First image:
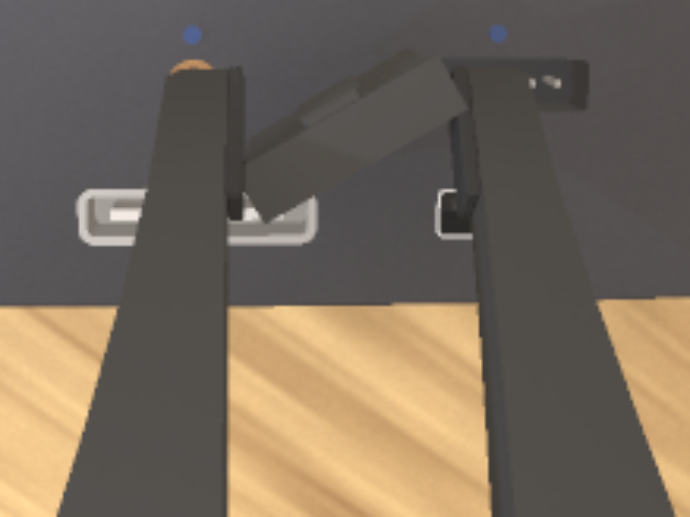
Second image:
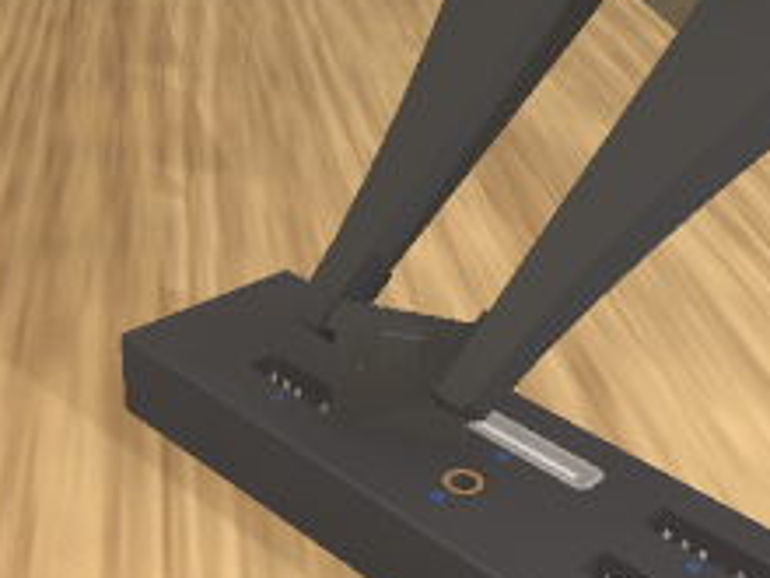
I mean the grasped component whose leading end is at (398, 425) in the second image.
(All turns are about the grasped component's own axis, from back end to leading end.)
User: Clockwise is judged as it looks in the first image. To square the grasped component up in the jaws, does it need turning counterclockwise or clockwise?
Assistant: Clockwise
